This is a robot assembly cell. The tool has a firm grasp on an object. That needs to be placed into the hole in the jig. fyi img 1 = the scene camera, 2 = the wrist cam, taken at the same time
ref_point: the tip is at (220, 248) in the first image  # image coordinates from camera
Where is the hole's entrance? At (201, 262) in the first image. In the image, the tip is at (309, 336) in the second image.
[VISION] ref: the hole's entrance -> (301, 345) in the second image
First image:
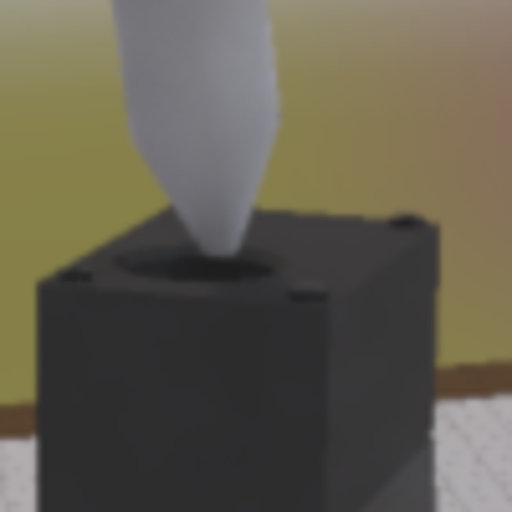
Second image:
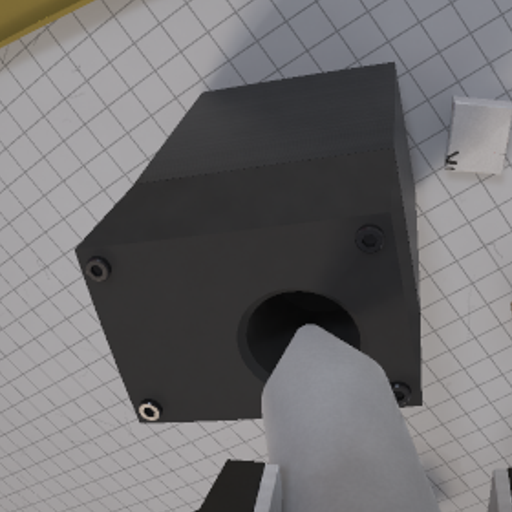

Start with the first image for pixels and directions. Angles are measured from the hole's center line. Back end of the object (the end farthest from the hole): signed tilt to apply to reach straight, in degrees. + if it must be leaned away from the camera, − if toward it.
13°
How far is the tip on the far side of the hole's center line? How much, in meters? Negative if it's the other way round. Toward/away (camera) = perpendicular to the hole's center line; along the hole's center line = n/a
-0.0047
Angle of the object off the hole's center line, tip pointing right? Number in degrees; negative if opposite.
7
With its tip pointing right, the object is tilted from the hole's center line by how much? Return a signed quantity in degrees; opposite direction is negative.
7
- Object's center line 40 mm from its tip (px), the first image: (195, 45)
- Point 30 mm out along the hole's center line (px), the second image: (283, 424)
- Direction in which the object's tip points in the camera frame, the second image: [-0.21, -0.35, 0.92]
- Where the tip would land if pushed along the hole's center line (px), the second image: (311, 327)
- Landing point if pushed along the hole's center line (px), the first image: (220, 268)
